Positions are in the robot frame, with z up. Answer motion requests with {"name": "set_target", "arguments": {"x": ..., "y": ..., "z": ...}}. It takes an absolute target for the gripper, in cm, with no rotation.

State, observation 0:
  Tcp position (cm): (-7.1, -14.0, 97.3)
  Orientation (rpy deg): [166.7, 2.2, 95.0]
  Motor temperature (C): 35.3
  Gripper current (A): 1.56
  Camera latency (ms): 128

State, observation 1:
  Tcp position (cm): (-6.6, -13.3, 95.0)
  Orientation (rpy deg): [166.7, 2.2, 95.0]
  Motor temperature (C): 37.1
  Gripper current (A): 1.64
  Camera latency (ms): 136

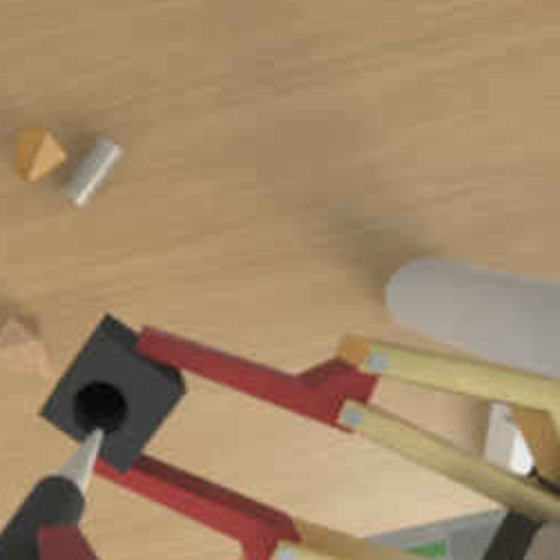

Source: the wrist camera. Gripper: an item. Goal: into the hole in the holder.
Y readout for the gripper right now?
-13.3
